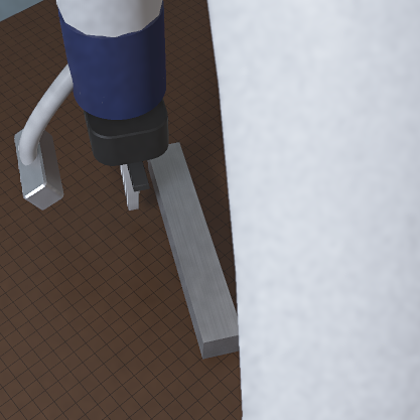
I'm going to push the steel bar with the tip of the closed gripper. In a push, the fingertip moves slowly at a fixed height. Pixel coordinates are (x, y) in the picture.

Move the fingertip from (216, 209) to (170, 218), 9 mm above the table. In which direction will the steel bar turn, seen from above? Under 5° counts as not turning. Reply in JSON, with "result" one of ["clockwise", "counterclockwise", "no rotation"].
{"result": "counterclockwise"}
